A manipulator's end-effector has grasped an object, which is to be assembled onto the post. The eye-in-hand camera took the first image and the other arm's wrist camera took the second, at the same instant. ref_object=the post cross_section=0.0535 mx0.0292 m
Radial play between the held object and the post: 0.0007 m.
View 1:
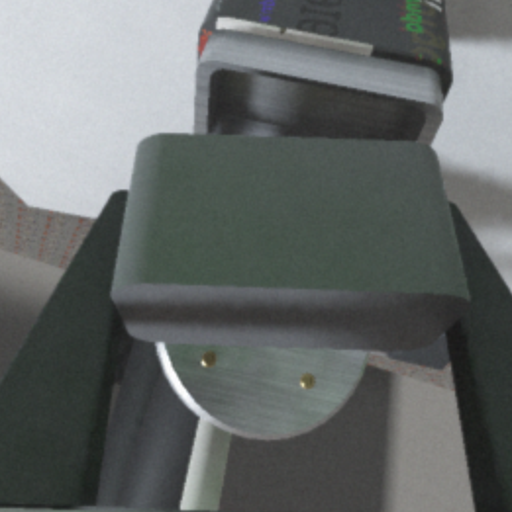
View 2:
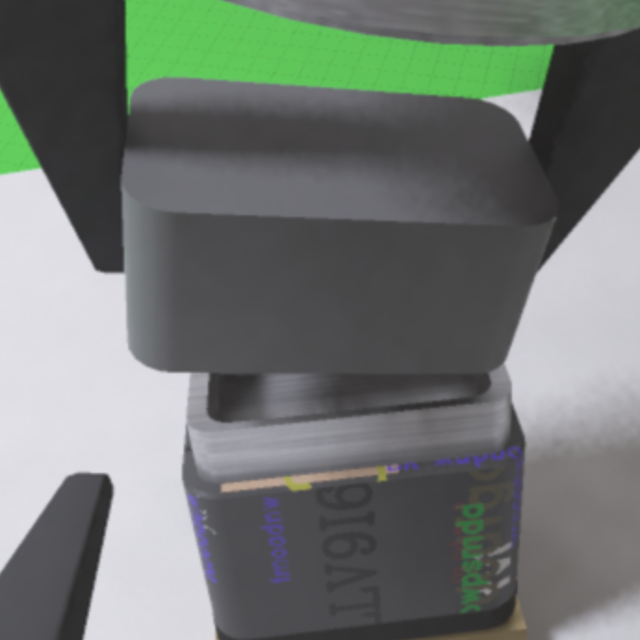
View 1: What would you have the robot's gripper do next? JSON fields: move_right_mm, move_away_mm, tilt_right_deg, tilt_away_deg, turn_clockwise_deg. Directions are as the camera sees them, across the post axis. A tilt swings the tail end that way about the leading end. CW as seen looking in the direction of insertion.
{"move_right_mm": 3.6, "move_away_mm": -1.9, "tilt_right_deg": -10, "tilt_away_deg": -8, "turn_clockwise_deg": 3}
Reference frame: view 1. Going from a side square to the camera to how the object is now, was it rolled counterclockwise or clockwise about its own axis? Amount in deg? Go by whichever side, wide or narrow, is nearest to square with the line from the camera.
clockwise, 5.0°
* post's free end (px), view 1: [308, 128]
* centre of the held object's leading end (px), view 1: [282, 181]
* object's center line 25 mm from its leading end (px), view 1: [284, 302]
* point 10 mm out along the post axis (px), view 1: [303, 161]
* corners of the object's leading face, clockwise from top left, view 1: [132, 130], [446, 141], [401, 222], [151, 213]
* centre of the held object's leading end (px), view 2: [319, 298]
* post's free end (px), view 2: [345, 361]
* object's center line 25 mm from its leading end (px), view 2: [338, 167]
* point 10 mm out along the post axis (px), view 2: [341, 313]
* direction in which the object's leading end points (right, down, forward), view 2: [-0.16, 0.75, 0.65]
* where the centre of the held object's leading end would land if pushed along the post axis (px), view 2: [326, 370]
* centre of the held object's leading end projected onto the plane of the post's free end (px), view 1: [292, 130]
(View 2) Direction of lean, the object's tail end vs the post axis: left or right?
right
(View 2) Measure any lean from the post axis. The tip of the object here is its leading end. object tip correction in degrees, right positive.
10.7
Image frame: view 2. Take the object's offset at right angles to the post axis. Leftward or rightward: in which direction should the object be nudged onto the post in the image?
Rightward
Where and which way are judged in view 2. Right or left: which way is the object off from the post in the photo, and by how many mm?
Left, 4 mm
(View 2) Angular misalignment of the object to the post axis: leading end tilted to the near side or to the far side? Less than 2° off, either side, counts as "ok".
far side
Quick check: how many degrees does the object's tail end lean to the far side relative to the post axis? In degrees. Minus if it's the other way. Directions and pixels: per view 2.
-7.7
